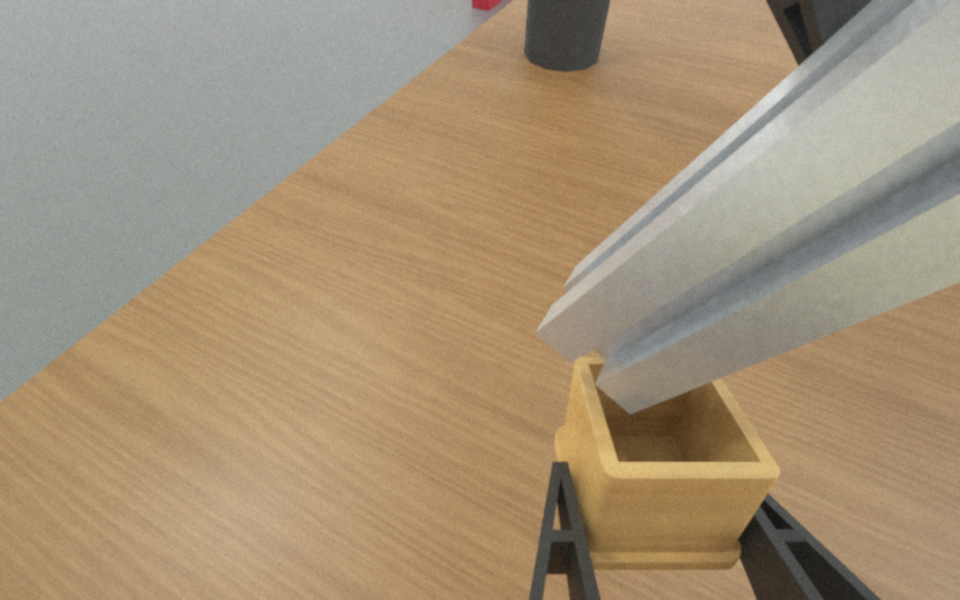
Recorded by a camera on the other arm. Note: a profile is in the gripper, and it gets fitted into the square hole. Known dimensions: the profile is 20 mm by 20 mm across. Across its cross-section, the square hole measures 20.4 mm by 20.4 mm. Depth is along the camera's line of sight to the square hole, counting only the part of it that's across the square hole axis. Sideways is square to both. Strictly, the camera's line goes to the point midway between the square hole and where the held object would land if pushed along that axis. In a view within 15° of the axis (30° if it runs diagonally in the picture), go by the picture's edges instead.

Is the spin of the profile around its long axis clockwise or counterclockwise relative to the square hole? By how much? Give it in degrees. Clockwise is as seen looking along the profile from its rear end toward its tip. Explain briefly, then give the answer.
Across its tip, its midline runs from [557, 296] to [644, 370]
Matched to the square hole, that would run from [552, 316] to [645, 349]
So it's rolled about 27° clockwise
Answer: 27 degrees clockwise
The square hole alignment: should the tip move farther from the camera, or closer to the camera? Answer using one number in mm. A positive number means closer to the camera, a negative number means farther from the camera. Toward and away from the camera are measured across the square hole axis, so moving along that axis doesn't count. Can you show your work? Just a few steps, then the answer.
Tip at [601, 333], square hole at [664, 407]
Gap along the axis ≈ 6.9 mm
Pushed straight in, it lands at [595, 363]
Its miss has a component of 21.9 px farther from the camera
Scale that way ≈ 3.92 px/mm
Offset = 21.9 / 3.92 = 5.6 mm
Answer: 5.6
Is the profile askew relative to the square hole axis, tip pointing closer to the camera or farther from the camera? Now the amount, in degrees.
9 degrees farther
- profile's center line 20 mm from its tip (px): [695, 271]
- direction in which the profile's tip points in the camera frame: [-0.44, 0.48, 0.76]
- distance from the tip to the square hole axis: 13.7 mm
